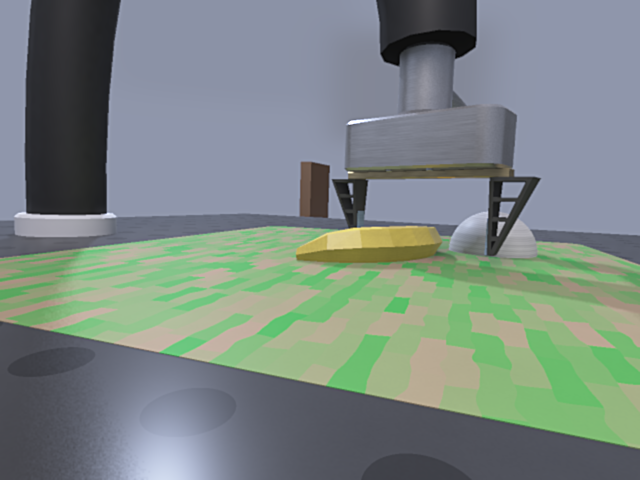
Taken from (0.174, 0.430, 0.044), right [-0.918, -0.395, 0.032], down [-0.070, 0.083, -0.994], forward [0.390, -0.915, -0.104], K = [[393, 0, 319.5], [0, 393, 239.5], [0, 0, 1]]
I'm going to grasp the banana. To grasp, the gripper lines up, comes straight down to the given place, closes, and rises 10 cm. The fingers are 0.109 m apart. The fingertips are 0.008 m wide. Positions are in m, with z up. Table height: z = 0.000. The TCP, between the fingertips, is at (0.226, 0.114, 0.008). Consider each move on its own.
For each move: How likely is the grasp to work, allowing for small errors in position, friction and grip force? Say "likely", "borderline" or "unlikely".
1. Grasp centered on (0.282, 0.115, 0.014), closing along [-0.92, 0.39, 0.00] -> unlikely
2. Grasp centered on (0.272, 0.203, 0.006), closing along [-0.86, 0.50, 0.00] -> unlikely
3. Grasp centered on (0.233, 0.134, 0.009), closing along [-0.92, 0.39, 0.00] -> likely
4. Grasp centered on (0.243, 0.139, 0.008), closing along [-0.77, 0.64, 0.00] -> likely
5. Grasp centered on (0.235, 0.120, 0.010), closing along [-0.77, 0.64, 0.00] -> borderline
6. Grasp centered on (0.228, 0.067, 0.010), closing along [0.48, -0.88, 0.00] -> unlikely
